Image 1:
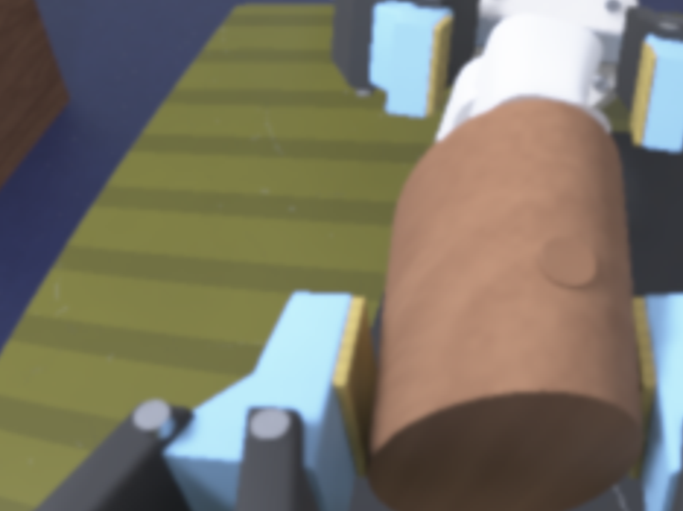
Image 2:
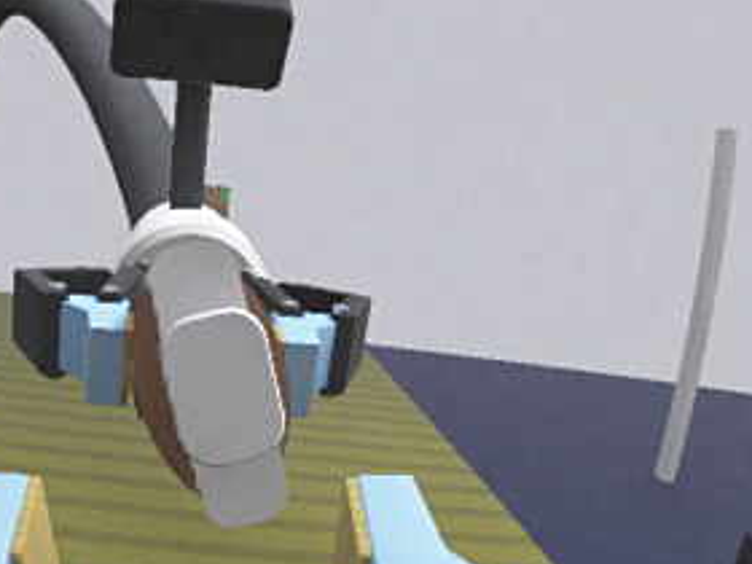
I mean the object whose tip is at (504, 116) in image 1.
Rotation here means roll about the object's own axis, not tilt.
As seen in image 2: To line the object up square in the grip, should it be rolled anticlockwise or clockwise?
Clockwise
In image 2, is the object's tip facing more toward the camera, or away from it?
Toward
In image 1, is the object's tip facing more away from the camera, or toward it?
Away
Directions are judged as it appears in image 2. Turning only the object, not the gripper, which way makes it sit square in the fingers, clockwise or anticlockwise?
Clockwise
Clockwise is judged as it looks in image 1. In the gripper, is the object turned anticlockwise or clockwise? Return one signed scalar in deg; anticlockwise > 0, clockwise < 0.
-18
